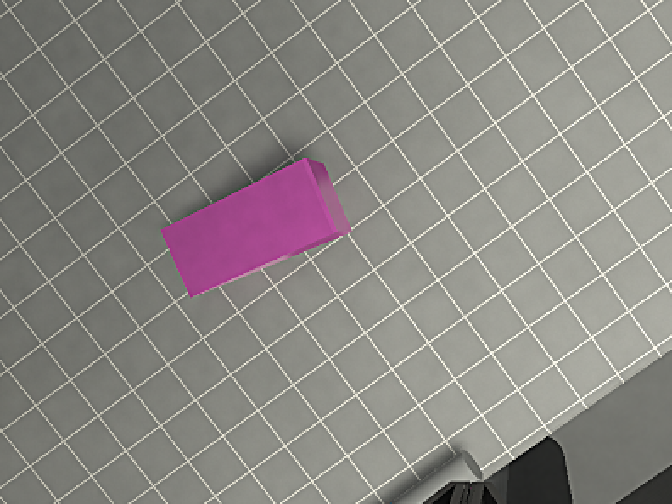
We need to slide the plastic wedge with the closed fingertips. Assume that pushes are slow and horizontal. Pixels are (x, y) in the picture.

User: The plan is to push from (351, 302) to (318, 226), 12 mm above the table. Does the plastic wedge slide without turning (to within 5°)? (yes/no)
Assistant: no
